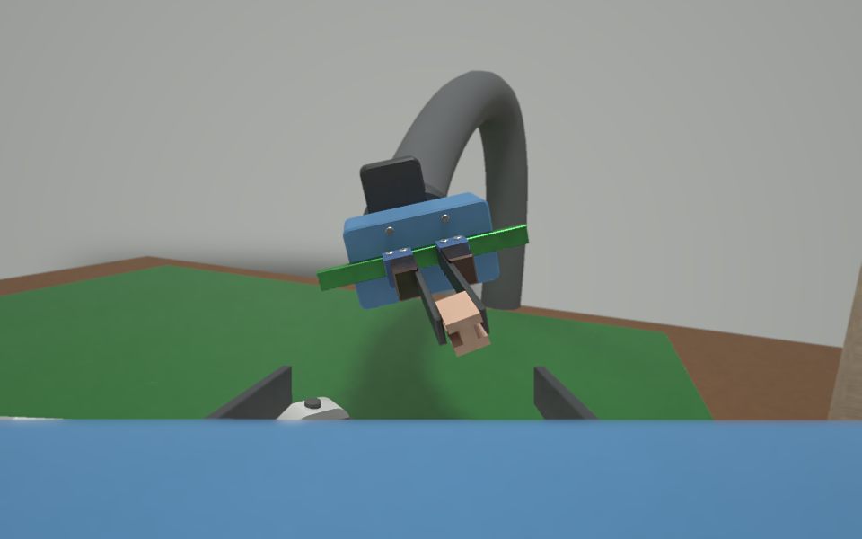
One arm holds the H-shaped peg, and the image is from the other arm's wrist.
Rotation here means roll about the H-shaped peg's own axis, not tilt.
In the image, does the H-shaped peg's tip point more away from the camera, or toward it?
Toward
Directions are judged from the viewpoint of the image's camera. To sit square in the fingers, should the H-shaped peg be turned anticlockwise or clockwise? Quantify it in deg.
7.6° clockwise
